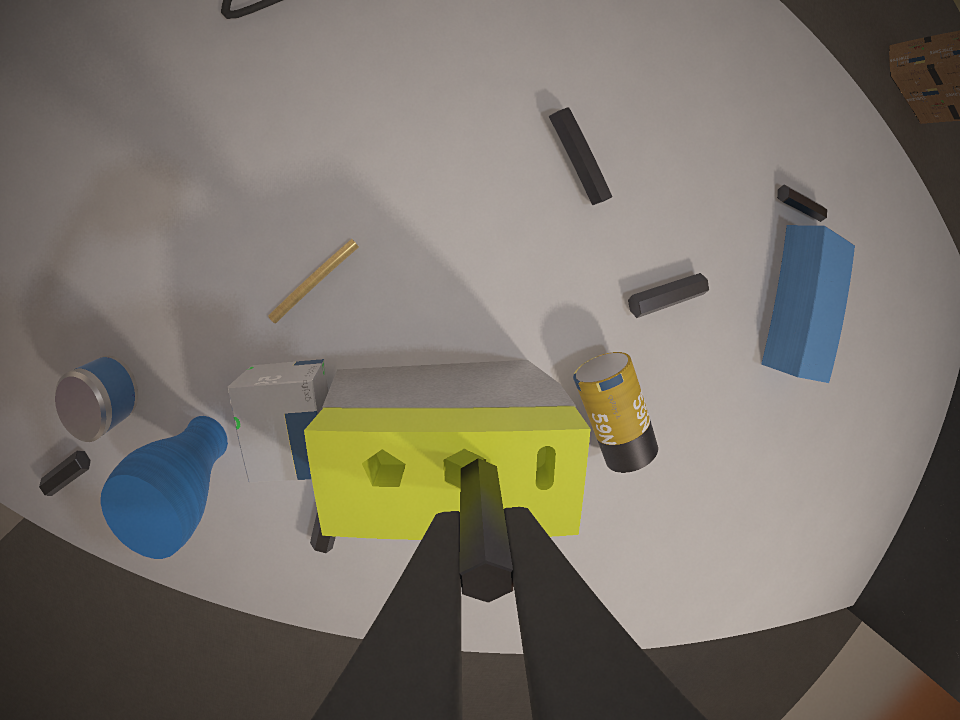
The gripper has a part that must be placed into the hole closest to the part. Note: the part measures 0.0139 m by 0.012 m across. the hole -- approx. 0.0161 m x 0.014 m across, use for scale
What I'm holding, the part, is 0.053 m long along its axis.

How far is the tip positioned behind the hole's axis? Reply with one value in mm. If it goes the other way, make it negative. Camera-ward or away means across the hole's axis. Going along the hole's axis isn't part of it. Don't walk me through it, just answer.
1.6
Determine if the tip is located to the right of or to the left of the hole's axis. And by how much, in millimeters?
right, 4.7 mm
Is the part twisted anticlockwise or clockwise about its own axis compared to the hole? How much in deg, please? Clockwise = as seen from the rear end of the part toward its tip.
anticlockwise, 3°
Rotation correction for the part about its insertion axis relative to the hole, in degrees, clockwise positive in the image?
+3
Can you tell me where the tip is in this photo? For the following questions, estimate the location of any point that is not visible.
(479, 475)
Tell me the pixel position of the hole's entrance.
(464, 470)
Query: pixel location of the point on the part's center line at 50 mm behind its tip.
(486, 575)
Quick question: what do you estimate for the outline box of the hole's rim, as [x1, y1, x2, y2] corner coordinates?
[443, 450, 485, 490]
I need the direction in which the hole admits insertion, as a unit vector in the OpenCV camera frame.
[-0.04, -0.23, 0.97]
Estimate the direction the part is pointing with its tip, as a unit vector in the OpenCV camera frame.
[-0.04, -0.23, 0.97]
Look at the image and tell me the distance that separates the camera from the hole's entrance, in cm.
14.8 cm
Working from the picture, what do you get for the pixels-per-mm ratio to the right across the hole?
3.0
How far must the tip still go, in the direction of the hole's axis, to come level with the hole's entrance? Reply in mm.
1.1 mm
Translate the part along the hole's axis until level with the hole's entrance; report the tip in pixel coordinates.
(479, 474)
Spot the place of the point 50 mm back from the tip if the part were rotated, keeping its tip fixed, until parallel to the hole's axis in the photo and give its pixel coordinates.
(486, 575)
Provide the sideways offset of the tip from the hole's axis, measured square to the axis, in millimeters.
5.0 mm
